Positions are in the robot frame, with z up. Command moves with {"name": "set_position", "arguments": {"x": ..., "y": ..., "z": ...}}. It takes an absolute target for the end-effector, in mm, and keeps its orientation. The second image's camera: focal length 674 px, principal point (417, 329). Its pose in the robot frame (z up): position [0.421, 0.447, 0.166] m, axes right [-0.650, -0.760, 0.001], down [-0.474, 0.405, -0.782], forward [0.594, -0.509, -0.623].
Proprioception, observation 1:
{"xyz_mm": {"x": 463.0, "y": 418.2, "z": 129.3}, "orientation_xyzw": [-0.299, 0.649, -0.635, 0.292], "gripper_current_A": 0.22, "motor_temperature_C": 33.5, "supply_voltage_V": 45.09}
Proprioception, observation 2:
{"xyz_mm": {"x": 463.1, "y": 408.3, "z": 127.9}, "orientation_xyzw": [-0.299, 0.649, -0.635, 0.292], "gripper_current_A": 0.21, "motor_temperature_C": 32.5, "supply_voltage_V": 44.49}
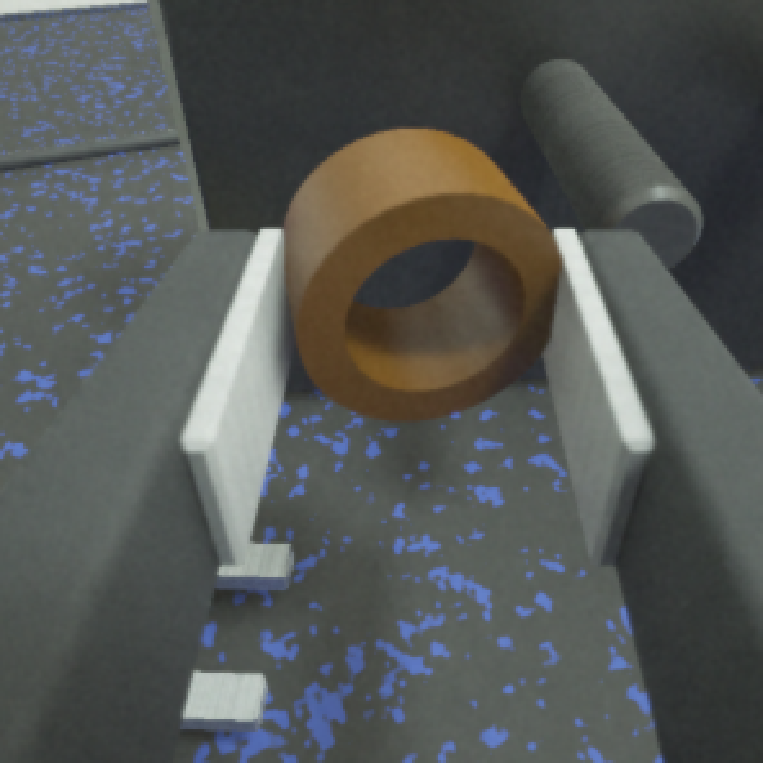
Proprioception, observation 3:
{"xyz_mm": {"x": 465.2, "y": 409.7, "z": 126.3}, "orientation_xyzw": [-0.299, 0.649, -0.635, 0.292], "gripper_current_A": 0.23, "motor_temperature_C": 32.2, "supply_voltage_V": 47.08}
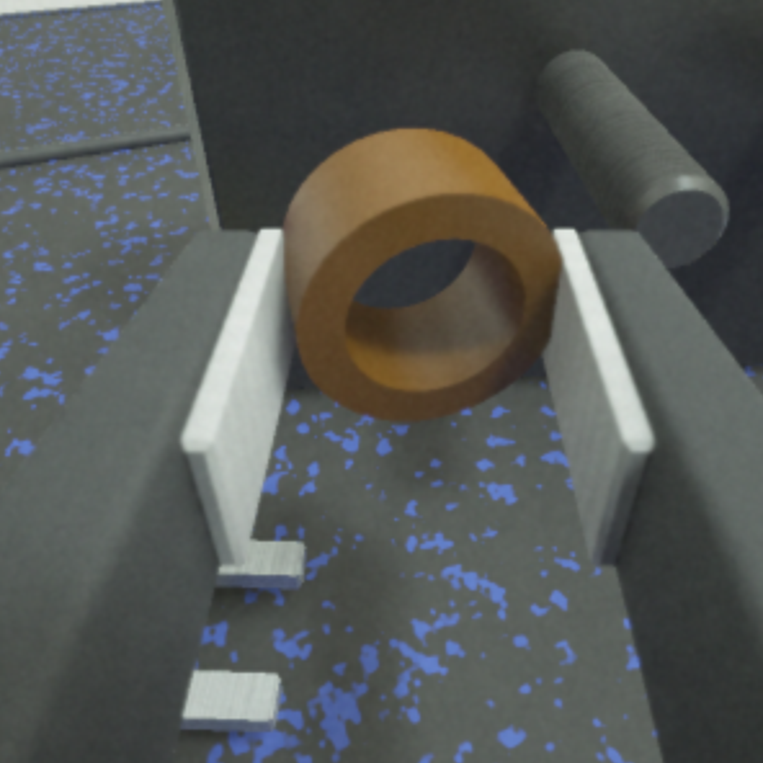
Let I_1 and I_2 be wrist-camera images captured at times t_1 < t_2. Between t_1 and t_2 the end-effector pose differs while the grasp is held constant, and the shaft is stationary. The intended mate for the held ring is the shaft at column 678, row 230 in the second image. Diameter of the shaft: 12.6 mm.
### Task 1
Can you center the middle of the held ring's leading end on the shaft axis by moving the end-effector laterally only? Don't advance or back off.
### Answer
{"name": "set_position", "arguments": {"x": 446.1, "y": 383.5, "z": 124.5}}
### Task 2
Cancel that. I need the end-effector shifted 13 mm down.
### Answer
{"name": "set_position", "arguments": {"x": 465.2, "y": 409.7, "z": 113.3}}
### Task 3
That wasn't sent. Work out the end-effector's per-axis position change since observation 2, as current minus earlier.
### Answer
{"x": 2.1, "y": 1.4, "z": -1.6}
